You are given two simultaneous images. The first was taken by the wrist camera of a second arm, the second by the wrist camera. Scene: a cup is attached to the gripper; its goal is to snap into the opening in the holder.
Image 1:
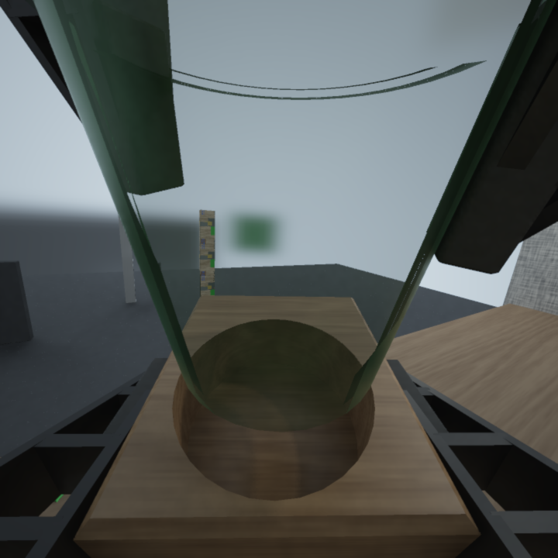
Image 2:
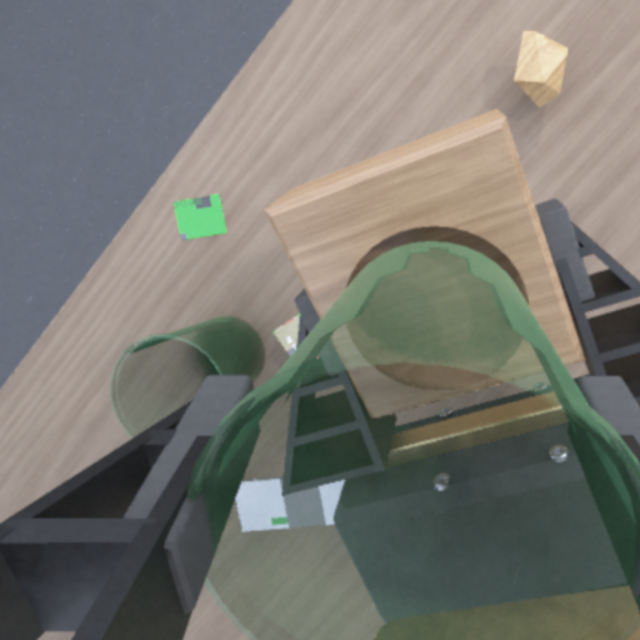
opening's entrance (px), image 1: (274, 377)
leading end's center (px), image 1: (278, 337)
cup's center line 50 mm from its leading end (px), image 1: (287, 76)
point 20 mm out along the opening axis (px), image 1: (276, 315)
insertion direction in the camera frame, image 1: [-0.03, 0.88, 0.47]
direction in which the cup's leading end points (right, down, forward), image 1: [-0.03, 0.89, 0.45]
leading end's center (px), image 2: (433, 329)
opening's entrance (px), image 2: (435, 313)
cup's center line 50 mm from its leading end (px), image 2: (418, 524)
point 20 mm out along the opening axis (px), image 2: (432, 359)
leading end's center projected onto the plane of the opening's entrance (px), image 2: (434, 305)
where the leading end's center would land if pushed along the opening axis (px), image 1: (277, 371)
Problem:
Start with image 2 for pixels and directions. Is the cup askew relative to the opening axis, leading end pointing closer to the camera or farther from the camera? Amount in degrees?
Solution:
farther, 1 degree
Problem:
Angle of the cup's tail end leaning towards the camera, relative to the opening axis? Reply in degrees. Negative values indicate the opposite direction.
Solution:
1
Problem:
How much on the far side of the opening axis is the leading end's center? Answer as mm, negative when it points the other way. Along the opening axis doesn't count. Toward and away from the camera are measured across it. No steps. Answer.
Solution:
-2.3
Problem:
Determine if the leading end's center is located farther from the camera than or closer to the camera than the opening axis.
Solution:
closer
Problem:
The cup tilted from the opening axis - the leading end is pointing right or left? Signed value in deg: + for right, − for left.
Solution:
0
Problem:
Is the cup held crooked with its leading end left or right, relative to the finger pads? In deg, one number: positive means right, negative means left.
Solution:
5
